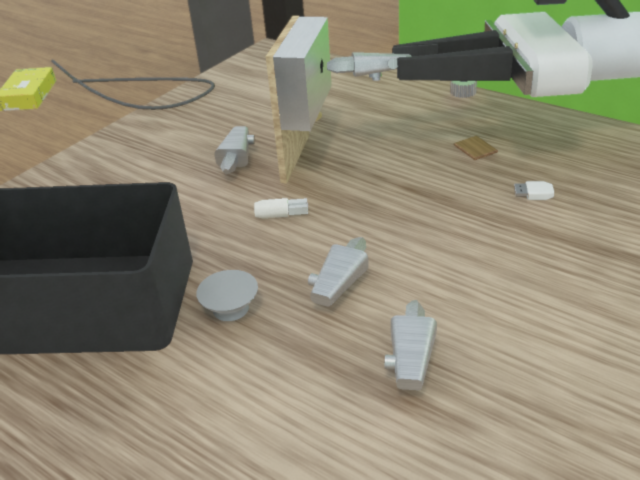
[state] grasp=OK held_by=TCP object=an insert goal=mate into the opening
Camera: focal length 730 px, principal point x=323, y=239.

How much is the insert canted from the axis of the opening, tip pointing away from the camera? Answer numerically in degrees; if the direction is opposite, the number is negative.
-15
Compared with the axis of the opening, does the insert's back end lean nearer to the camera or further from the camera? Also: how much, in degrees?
15 degrees further
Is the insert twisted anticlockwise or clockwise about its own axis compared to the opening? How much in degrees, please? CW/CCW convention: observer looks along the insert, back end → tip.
Unclear from this view: probably between 39 degrees clockwise and 9 degrees clockwise. I'd look again from closer, or from another side.
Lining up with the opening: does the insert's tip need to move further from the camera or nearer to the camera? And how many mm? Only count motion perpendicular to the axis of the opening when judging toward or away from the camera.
Hard to tell from this view: probably between 11.0 mm nearer and 5.0 mm further. I'd look again from closer, or from another side.
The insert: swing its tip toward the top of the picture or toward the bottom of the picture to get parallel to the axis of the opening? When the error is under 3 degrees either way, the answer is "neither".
Up
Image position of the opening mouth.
x=321, y=66
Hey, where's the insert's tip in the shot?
x=327, y=66
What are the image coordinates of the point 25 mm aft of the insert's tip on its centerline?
x=357, y=64
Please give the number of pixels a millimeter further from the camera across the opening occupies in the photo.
0.3
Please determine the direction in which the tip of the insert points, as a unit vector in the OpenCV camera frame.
[-1.00, 0.08, -0.02]
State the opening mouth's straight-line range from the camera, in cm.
61.6 cm
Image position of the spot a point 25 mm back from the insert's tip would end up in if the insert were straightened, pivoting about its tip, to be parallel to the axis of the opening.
x=357, y=67
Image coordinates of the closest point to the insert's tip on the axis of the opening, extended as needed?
x=327, y=66
